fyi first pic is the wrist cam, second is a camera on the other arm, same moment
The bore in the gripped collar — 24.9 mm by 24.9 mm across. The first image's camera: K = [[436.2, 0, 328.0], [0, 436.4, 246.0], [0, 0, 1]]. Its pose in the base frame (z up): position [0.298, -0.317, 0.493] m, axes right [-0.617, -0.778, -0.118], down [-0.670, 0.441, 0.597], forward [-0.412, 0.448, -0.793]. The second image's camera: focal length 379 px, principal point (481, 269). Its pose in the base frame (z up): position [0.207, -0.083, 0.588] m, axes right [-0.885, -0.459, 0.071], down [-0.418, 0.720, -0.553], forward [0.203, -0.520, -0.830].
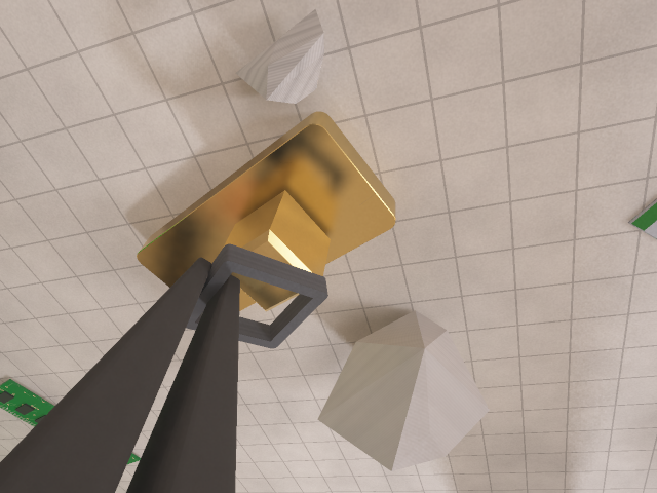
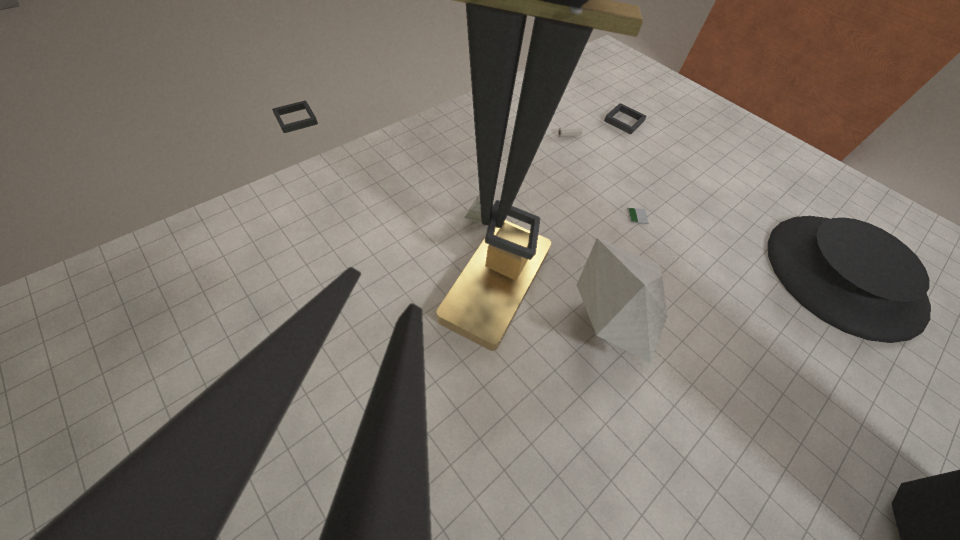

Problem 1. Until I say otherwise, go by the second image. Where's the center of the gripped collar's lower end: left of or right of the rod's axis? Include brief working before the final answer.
Leading end at (511, 232), rod at (512, 239)
Gap along the axis ≈ 7.6 mm
Pushed straight on, it lands at (509, 239)
Its miss has a component of 2.9 px left
Scale that way ≈ 1.52 px/mm
Offset = 2.9 / 1.52 = 1.9 mm
=> Left

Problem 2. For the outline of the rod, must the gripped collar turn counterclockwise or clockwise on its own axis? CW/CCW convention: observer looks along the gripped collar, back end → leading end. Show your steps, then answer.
Across its leading end, its midline runs from (488, 223) to (533, 241)
Matched to the rod, that would run from (490, 218) to (532, 246)
So it's rolled about 17° counterclockwise
=> Clockwise

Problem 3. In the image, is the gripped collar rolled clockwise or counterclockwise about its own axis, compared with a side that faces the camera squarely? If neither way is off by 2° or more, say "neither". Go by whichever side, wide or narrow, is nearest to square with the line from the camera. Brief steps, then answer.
Across its leading end, its midline runs from (488, 223) to (533, 241)
Square to the camera, that would run from (491, 217) to (531, 247)
So it's rolled about 20° counterclockwise
=> Counterclockwise

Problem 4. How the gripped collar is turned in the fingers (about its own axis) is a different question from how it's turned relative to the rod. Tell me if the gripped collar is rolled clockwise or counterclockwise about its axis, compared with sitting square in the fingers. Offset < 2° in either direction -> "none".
Counterclockwise

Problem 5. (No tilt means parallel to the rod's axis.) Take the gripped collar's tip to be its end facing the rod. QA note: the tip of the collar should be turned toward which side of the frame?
Right

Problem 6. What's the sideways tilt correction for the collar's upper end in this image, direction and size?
Left, 16°
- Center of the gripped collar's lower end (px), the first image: (253, 293)
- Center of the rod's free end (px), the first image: (266, 277)
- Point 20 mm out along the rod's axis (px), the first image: (249, 325)
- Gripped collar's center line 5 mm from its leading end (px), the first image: (253, 306)
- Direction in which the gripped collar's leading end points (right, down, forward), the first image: [-0.11, -0.72, 0.69]
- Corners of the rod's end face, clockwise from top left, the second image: (505, 223), (533, 235), (520, 256), (492, 243)
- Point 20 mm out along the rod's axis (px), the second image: (517, 219)
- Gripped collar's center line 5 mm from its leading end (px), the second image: (514, 228)
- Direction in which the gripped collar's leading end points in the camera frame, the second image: [-0.34, 0.48, 0.81]
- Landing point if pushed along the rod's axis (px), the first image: (259, 276)

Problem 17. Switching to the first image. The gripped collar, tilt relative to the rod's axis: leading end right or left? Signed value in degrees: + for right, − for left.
-16

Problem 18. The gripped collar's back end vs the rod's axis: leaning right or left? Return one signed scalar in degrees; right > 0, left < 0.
16
